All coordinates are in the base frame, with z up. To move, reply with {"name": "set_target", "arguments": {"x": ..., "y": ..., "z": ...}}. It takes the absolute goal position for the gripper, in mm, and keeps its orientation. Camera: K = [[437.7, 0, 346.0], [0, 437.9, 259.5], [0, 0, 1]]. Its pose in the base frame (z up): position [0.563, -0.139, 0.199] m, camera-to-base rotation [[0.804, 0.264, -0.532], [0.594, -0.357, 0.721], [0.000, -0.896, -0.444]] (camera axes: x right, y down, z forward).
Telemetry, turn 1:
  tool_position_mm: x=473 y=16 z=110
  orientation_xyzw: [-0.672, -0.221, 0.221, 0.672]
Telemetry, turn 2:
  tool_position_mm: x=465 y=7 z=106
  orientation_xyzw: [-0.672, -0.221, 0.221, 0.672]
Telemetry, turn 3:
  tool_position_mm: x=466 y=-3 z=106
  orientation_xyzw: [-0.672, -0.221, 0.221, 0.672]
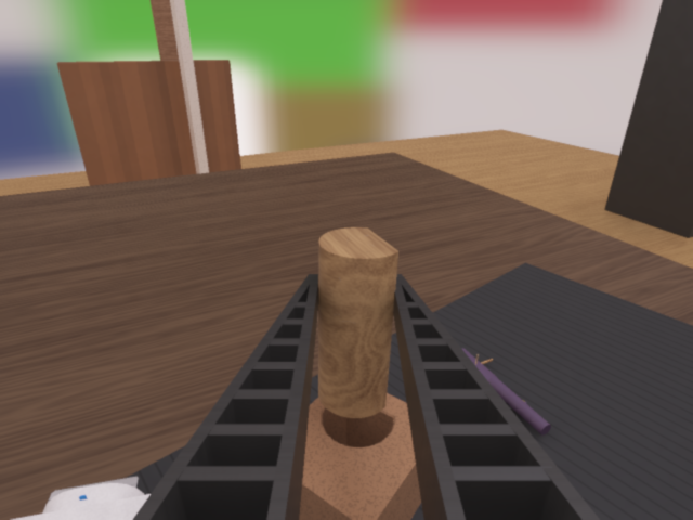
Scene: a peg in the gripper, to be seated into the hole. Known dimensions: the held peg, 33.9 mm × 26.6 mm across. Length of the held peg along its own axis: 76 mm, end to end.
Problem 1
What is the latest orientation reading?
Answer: [-0.672, -0.221, 0.221, 0.672]
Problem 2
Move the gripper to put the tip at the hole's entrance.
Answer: {"name": "set_target", "arguments": {"x": 469, "y": -4, "z": 93}}
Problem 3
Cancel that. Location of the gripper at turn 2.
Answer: x=465 y=7 z=106
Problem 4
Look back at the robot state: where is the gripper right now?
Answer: x=466 y=-3 z=106
